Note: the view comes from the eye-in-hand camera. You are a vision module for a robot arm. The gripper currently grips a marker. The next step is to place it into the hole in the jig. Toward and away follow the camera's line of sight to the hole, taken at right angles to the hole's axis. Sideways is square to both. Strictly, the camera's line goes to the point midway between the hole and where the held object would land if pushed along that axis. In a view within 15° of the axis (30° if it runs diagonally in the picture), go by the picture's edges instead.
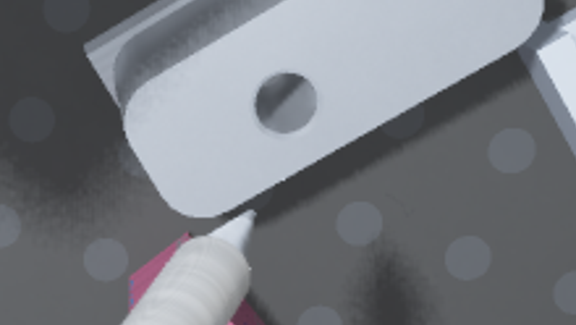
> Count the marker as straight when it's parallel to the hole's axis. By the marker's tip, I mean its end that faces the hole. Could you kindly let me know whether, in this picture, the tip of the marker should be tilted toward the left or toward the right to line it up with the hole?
The tip should be tilted toward the left.
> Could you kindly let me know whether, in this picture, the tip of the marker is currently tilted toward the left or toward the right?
The tip is tilted toward the right.
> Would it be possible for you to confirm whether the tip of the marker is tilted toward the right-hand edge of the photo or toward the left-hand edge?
It is tilted toward the right-hand edge.
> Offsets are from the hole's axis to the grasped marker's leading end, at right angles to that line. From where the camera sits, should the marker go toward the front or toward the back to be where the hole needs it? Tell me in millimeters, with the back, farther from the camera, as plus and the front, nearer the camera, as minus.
+7.0 mm
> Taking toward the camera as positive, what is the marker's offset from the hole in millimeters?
7.0 mm
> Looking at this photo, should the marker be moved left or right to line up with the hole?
It should be moved right.
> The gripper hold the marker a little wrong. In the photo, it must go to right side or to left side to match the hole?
Right side
